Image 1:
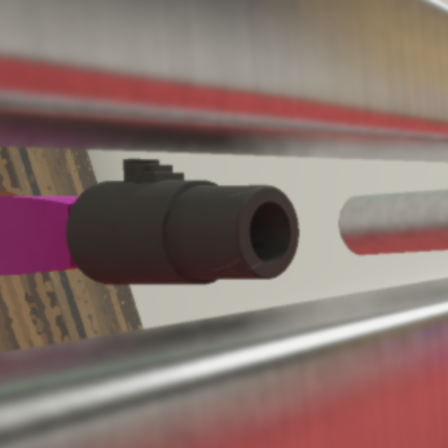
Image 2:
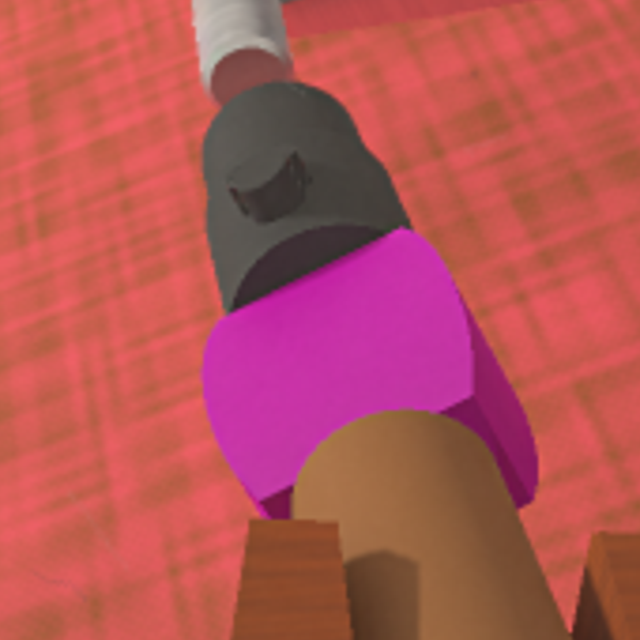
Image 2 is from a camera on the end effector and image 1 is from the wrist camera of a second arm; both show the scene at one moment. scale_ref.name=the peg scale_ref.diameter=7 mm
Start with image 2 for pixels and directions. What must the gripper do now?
Swing the held cover's back end 4 degrees to the left and 5 degrees further from the camera, pivoting on its leading end. Shift the held cover 1.3 mm to the left. Then guide it straight on.
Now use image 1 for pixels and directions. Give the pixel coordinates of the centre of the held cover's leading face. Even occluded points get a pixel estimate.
(271, 232)
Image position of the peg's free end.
(355, 225)
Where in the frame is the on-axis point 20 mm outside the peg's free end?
(208, 235)
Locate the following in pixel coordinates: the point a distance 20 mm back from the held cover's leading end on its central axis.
(113, 232)
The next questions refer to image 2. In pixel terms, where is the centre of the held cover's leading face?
(280, 152)
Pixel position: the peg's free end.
(249, 81)
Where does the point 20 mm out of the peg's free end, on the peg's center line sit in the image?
(277, 248)
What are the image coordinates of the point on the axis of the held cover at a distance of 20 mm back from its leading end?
(336, 321)
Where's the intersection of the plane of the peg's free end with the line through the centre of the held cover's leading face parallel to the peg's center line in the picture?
(265, 75)
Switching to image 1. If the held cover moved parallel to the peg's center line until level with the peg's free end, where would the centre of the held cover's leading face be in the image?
(347, 227)
